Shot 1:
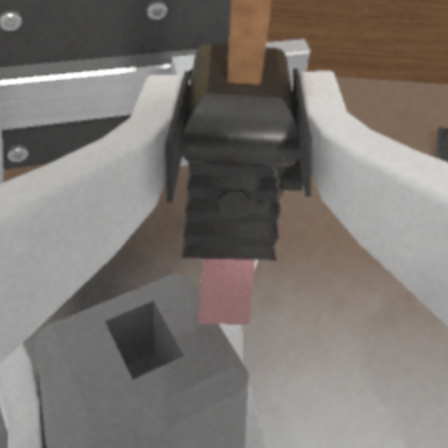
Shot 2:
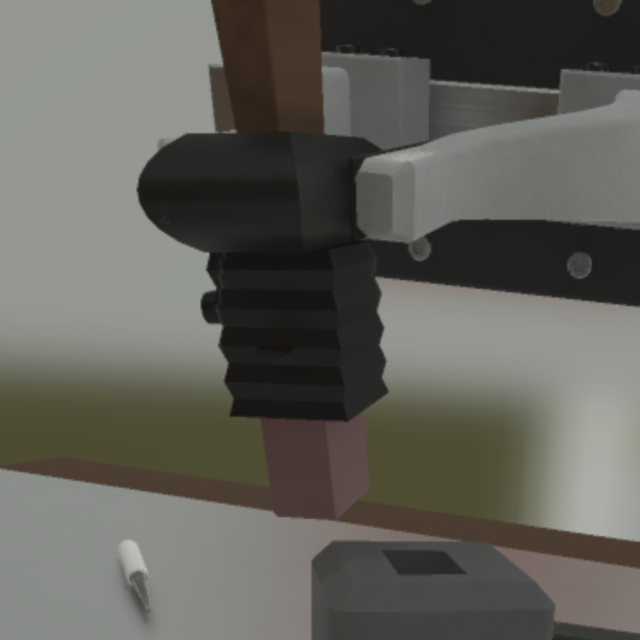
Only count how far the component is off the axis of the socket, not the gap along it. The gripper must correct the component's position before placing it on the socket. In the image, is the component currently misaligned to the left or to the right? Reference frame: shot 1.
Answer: To the right
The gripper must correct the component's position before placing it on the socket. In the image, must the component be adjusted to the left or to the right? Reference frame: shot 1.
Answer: To the left
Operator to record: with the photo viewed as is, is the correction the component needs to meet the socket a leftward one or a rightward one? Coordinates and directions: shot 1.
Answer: Leftward
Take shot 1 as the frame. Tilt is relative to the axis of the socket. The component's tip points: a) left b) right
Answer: a
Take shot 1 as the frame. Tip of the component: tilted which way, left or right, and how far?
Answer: 3° to the left
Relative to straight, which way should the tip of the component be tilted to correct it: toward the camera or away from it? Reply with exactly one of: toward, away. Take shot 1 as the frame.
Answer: away
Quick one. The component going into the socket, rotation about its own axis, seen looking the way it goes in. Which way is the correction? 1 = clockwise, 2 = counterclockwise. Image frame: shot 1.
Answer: 2
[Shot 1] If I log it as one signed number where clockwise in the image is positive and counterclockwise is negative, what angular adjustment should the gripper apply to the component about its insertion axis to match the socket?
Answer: -28°
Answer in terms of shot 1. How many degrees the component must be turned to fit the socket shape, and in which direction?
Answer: 28° counterclockwise
